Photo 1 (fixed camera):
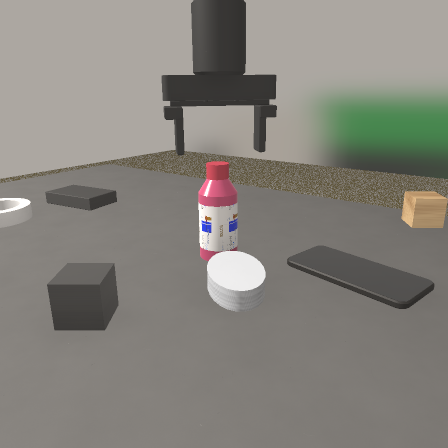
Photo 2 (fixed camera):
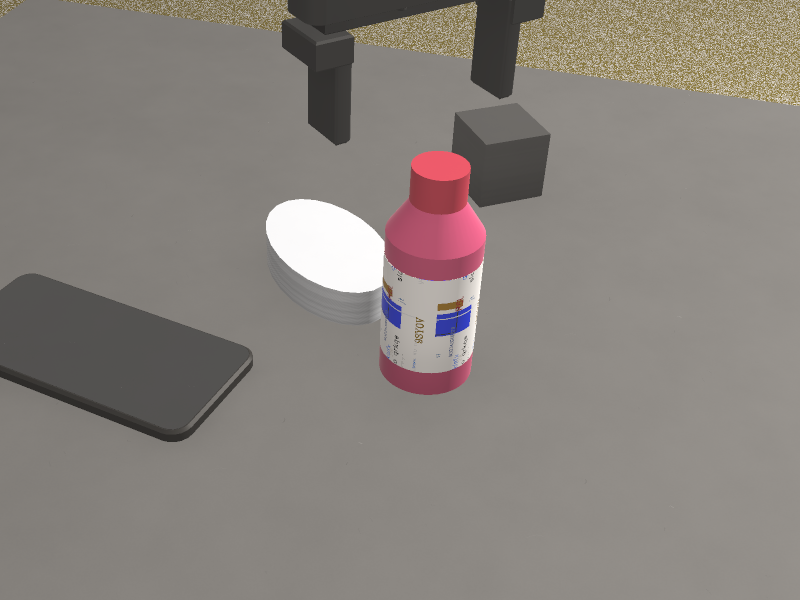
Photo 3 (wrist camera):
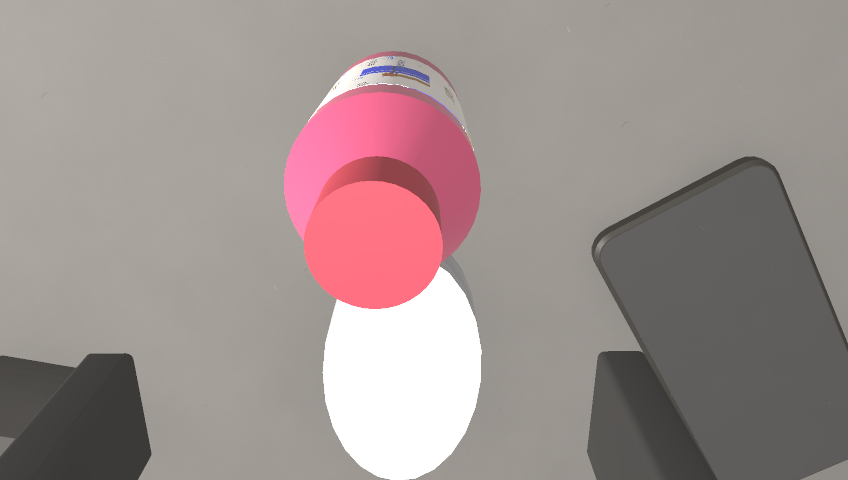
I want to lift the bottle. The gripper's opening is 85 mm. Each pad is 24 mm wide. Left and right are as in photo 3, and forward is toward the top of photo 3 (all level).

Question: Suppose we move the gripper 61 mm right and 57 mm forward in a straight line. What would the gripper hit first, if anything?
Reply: Nothing
